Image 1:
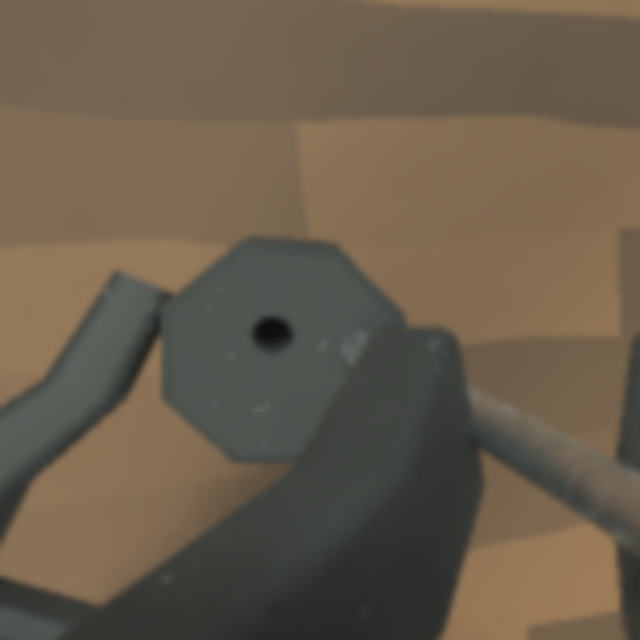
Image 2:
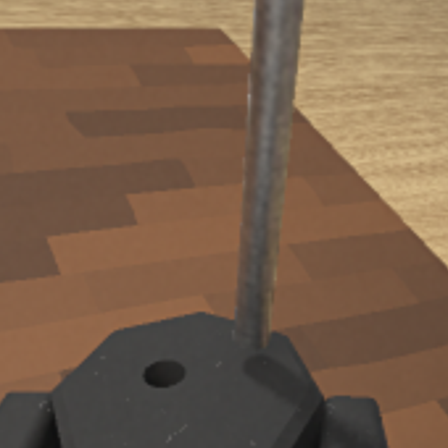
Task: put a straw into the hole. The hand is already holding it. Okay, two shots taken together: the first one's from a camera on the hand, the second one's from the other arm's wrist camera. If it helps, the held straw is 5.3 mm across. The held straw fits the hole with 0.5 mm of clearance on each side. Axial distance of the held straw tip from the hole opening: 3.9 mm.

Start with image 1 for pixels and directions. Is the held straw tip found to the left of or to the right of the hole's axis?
right
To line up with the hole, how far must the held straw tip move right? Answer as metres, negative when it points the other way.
-0.0130
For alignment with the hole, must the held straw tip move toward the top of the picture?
yes
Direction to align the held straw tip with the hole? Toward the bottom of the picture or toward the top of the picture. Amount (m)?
0.0025 m up
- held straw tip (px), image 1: [359, 348]
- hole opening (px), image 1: [272, 334]
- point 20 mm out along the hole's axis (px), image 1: [268, 347]
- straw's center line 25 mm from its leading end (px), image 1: [390, 367]
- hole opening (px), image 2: [164, 373]
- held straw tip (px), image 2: [251, 338]
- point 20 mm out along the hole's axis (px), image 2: [142, 255]
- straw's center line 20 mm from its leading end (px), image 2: [261, 212]
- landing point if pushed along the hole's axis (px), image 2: [253, 359]
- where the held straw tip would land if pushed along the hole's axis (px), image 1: [358, 346]
